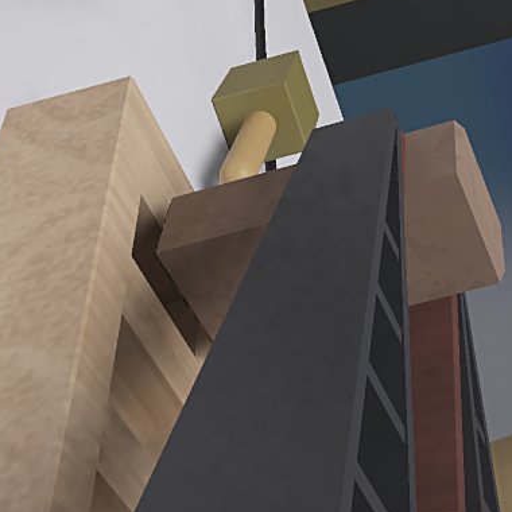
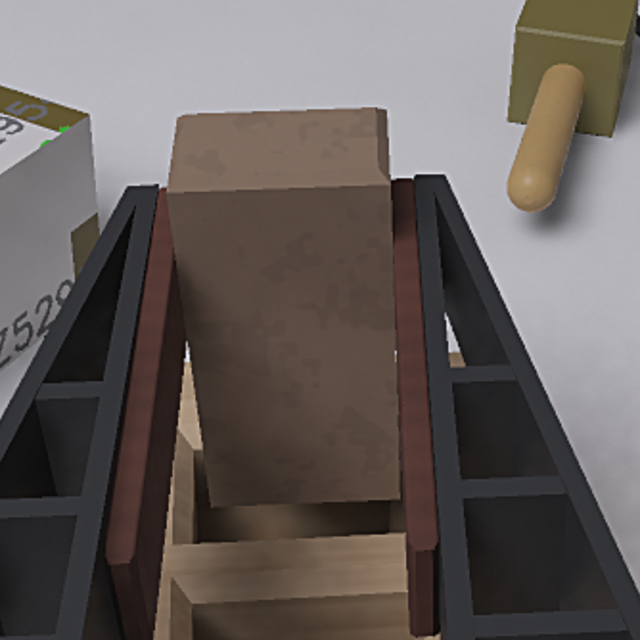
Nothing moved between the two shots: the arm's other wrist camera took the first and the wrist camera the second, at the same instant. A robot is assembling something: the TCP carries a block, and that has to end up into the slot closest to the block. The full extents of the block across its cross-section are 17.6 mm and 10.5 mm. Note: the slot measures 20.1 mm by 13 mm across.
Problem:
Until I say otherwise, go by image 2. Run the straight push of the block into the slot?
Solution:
Not yet. Swing the block's tail end 4 degrees to the right and 5 degrees away from the viewer, pivoting on its tip. Turn it 4 degrees anticlockwise, as seen from its tail end. Shift the block 0.9 mm to the left. Then push it straight in.
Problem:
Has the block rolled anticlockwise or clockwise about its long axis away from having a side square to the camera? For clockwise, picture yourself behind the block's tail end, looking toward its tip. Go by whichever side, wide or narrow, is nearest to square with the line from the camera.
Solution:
clockwise
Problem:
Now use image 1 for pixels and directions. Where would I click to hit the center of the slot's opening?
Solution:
(179, 275)
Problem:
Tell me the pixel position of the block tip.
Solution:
(190, 277)
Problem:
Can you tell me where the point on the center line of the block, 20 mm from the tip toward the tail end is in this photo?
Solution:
(340, 238)
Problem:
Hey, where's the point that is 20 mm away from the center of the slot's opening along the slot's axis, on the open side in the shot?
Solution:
(334, 234)
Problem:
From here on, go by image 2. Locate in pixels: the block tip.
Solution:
(307, 468)
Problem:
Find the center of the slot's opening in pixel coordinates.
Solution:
(297, 476)
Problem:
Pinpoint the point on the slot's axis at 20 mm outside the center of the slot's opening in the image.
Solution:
(298, 309)
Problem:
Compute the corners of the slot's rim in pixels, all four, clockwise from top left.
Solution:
(193, 435), (394, 427), (408, 519), (192, 530)
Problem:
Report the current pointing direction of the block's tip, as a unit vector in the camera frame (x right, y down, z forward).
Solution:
[0.01, 0.79, 0.61]
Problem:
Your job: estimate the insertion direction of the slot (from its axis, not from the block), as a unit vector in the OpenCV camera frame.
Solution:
[-0.05, 0.84, 0.54]
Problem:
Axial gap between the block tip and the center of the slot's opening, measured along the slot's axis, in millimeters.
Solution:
1.0 mm
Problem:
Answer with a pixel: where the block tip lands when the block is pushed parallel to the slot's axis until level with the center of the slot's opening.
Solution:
(307, 475)
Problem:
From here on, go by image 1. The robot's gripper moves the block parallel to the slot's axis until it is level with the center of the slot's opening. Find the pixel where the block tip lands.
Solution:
(182, 279)
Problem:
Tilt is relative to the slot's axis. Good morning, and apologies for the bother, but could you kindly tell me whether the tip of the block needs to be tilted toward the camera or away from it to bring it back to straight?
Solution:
Toward
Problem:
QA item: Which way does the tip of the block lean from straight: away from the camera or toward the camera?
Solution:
The tip leans 6° away from the camera.
